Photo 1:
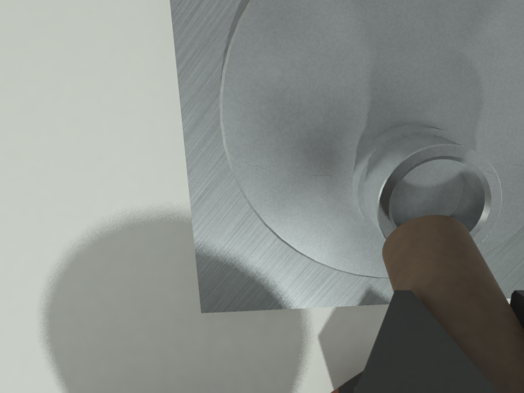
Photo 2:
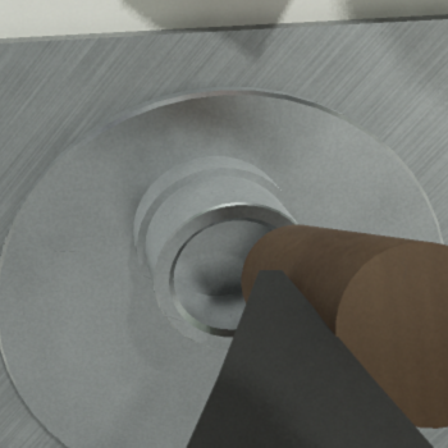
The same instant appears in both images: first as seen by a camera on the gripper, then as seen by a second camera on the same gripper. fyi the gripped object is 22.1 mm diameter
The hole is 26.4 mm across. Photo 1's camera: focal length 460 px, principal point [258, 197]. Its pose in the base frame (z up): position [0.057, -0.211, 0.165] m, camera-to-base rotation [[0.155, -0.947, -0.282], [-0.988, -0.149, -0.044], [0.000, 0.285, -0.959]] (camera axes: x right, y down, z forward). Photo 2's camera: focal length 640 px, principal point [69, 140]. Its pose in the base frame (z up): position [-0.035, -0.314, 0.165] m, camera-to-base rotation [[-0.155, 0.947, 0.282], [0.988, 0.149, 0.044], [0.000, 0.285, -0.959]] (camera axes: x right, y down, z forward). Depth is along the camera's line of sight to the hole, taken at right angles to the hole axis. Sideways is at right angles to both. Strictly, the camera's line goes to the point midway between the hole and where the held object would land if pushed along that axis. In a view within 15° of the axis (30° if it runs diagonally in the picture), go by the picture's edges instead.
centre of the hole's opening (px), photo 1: [439, 205]
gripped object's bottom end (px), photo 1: [425, 247]
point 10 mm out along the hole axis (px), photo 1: [454, 217]
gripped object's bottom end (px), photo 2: [299, 282]
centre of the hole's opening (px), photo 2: [235, 279]
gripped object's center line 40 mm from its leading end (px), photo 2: [404, 324]
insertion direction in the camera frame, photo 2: [0.00, -0.28, 0.96]
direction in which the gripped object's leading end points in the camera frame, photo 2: [0.02, 0.08, 1.00]
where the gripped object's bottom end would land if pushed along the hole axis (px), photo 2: [276, 250]
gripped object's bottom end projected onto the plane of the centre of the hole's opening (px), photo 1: [408, 228]

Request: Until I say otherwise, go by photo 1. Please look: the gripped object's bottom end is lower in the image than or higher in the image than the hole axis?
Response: lower

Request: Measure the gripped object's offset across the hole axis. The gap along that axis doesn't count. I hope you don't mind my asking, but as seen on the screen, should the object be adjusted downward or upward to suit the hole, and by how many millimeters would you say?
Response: Upward, 7 mm

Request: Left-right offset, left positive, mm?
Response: 8 mm

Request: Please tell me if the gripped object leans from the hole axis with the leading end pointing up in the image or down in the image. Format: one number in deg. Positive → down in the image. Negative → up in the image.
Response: -21

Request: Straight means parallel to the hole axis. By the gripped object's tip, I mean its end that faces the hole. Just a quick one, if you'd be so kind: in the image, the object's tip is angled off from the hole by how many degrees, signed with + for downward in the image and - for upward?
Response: -21°

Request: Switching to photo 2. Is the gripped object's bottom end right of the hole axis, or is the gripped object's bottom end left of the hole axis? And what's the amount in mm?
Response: right, 11 mm

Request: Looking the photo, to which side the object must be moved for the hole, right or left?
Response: Left
